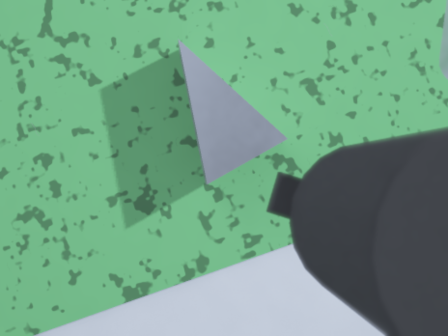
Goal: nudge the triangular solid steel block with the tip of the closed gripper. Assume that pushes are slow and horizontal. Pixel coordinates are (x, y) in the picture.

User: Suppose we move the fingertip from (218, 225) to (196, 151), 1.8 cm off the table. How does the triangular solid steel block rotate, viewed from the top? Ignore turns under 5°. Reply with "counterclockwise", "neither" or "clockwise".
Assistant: clockwise

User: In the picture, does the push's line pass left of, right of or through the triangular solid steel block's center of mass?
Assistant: Left of it
